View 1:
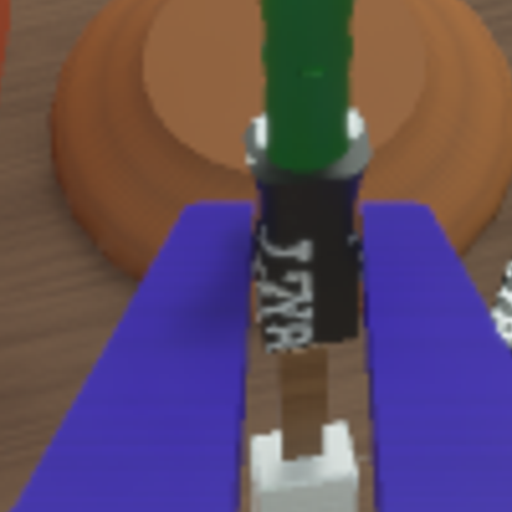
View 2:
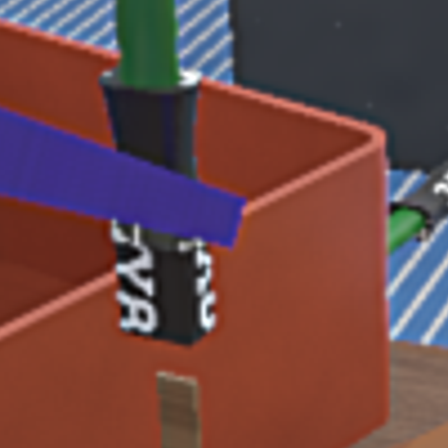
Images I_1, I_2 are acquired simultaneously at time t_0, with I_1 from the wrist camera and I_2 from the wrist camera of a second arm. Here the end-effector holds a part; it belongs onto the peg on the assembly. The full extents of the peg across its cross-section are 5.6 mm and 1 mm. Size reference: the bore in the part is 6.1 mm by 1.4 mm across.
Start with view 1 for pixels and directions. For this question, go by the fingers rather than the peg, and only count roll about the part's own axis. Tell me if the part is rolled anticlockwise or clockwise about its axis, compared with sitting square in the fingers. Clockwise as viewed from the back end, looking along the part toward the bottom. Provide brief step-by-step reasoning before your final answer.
Across its bottom, its midline runs from (260, 332) to (353, 318)
Square in the fingers, that would run from (260, 325) to (354, 325)
So it's rolled about 10° anticlockwise
So: Anticlockwise
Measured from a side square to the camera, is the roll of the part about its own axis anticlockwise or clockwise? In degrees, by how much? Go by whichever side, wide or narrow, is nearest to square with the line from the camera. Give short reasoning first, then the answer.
Across its bottom, its midline runs from (260, 332) to (353, 318)
Square to the camera, that would run from (260, 325) to (354, 325)
So it's rolled about 10° anticlockwise
So: Anticlockwise, 10°
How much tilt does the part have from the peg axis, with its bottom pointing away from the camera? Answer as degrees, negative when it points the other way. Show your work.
If it were straight, the part would be seen about 30° from end-on
It's seen about 30° from end-on
Its back end leans 30 - 30 = 0°
So: 0
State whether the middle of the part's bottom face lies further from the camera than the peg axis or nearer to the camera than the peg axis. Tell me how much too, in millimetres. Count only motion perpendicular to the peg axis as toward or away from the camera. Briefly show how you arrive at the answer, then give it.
View 1: bottom at (307, 325), peg at (302, 345)
View 2: bottom at (167, 331), peg at (177, 377)
Let g be the gap along the axis, d the offset away from view 1's camera, and s the offset to the right in view 1
s ≈ 0.5 mm
In view 1 it looks 2.3 mm out along the axis: 0.5 g + 0.87 d = 2.3
In view 2 it looks 5.9 mm out along the axis: 0.88 g + 0.35 d - 0.32 s = 5.9
Solving: g = 7.6 mm, d = -1.7 mm
So: Nearer, 1.7 mm
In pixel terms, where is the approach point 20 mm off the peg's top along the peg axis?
(302, 251)
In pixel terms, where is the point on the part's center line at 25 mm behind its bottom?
(307, 196)
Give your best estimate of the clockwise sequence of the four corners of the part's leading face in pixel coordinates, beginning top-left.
(256, 309), (349, 296), (358, 340), (264, 354)
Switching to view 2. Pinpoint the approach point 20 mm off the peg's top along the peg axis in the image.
(167, 235)
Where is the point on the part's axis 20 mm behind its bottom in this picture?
(157, 184)
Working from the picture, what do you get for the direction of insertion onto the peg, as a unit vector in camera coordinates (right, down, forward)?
[0.04, 0.86, 0.51]
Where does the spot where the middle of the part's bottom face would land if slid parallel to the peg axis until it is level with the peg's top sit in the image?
(171, 384)
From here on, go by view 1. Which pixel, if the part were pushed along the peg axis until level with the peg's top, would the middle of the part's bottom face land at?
(307, 358)
